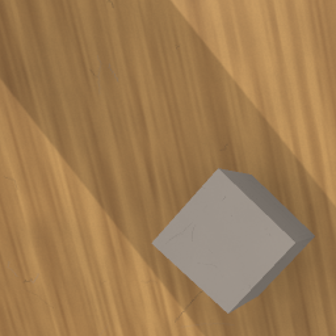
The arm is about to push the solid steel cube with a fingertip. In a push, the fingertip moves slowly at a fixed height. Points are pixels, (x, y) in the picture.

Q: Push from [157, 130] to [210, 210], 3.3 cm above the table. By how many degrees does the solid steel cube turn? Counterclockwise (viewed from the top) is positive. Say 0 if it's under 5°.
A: 0
